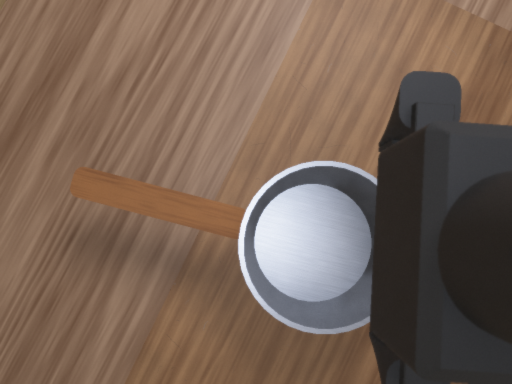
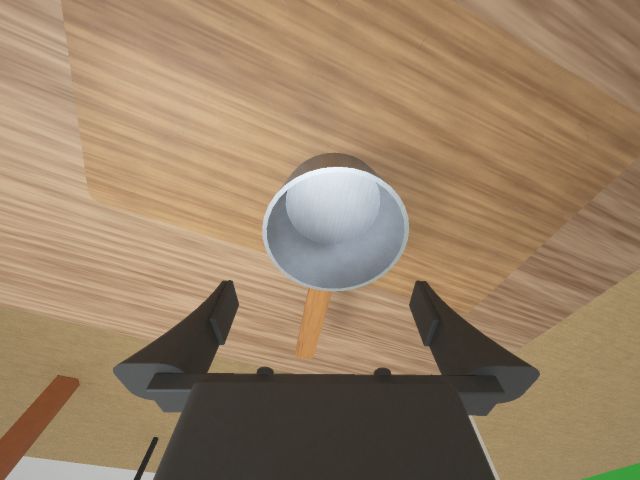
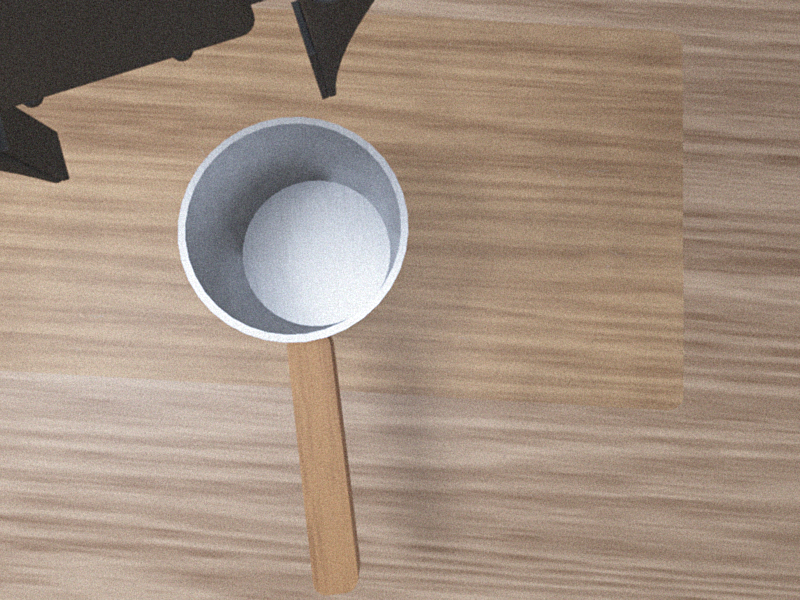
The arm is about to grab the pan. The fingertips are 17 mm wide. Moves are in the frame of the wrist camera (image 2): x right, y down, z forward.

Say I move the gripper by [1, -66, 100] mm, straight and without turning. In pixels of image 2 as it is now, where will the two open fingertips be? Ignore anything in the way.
[275, 196] and [371, 195]

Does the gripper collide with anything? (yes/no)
yes
